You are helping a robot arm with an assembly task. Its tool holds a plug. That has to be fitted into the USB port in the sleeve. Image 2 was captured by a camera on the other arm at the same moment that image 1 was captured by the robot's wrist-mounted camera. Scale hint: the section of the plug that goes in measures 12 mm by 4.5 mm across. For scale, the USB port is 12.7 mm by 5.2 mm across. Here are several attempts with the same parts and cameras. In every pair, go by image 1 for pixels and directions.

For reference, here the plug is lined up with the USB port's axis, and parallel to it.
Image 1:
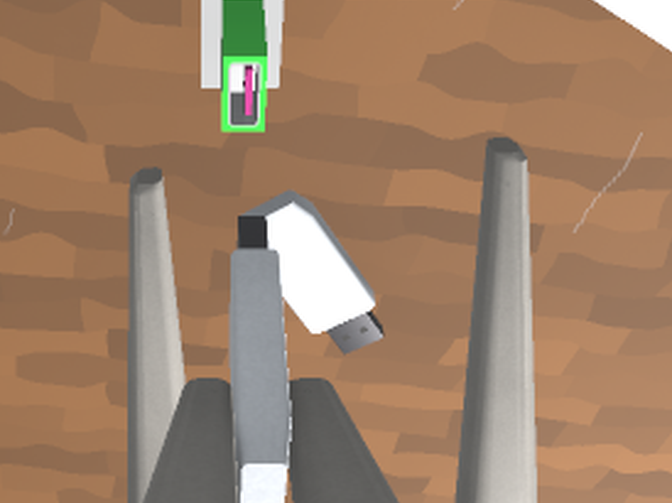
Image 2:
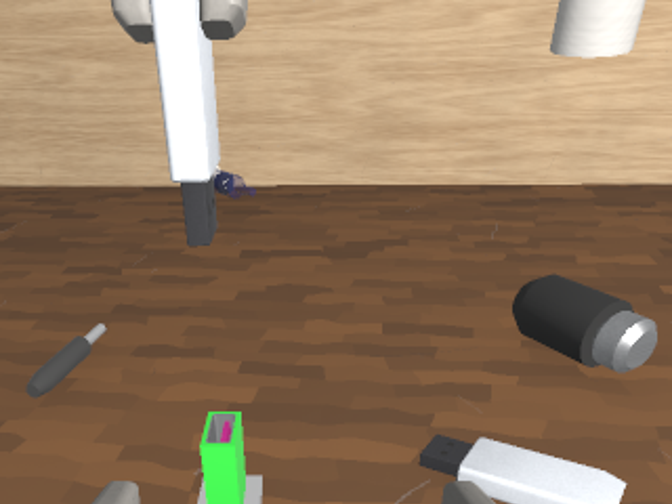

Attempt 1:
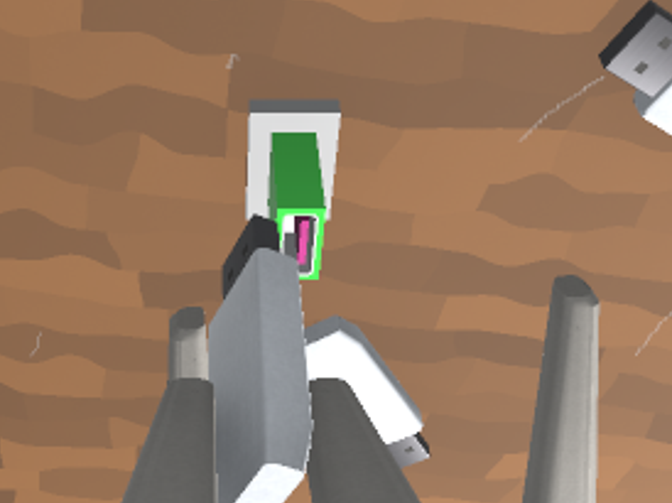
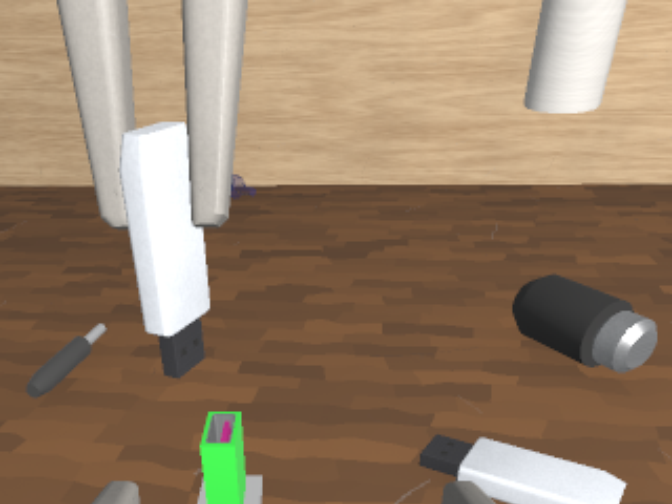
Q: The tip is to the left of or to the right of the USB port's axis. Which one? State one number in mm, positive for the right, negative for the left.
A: -8.1
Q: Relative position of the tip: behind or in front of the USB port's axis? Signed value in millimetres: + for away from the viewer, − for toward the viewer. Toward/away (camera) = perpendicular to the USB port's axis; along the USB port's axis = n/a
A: -10.5
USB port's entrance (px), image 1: (298, 245)
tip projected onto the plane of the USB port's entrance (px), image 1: (247, 200)
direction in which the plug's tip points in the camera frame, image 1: [0.00, -0.75, 0.67]
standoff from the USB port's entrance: 11.7 mm

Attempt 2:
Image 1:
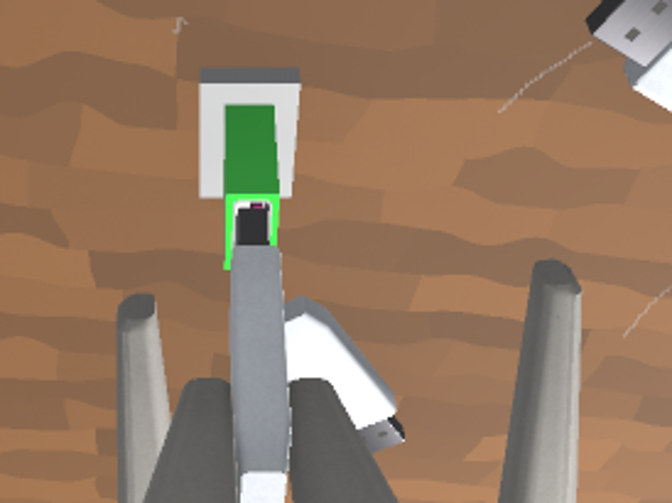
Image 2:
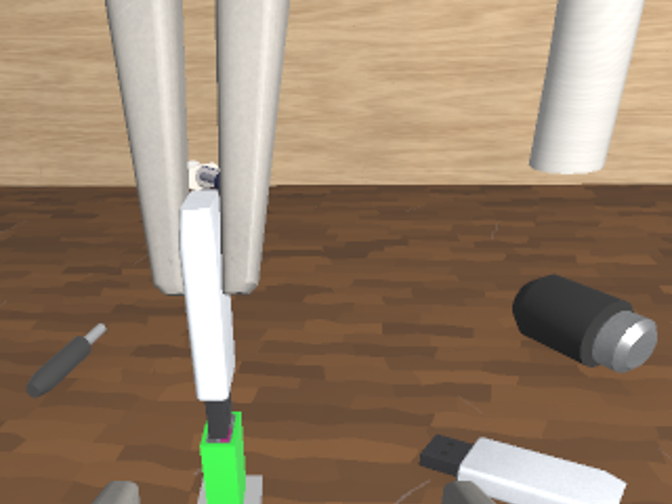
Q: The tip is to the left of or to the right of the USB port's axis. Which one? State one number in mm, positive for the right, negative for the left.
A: 0.0
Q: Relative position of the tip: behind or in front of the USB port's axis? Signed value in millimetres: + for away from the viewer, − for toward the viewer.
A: 0.0
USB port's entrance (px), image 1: (251, 233)
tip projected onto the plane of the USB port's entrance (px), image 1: (251, 233)
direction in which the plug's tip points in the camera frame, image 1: [0.00, -0.78, 0.62]
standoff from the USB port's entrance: 0.6 mm
